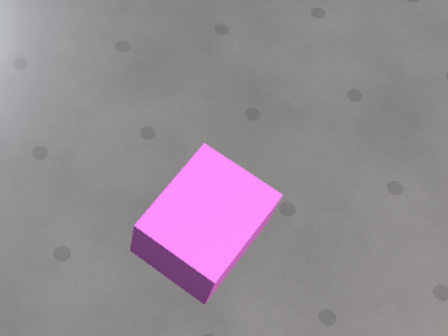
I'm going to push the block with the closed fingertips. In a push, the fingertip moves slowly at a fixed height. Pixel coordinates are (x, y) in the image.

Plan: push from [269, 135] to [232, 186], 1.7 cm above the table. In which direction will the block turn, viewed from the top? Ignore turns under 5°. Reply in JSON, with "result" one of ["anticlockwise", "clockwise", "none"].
{"result": "none"}
